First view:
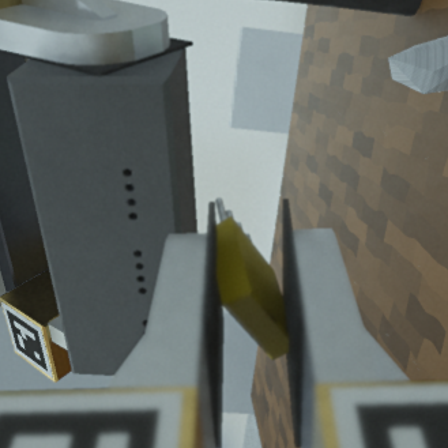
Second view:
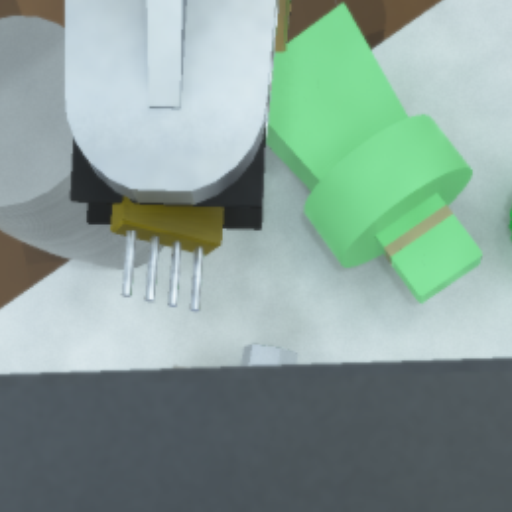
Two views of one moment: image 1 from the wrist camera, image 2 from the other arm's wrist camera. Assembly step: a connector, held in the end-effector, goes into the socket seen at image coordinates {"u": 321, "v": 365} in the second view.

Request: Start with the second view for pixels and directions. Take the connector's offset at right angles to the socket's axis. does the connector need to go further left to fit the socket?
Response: no

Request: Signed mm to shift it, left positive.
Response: -14.5 mm

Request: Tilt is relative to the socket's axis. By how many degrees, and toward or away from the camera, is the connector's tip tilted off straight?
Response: 13 degrees, toward the camera.

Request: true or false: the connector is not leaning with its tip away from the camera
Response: true

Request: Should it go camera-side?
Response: Yes.

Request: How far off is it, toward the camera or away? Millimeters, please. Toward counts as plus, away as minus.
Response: -17.1 mm

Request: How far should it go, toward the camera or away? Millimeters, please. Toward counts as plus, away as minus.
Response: +17.1 mm

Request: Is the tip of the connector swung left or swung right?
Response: It's swung left.

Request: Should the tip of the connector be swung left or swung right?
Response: It should be swung right.
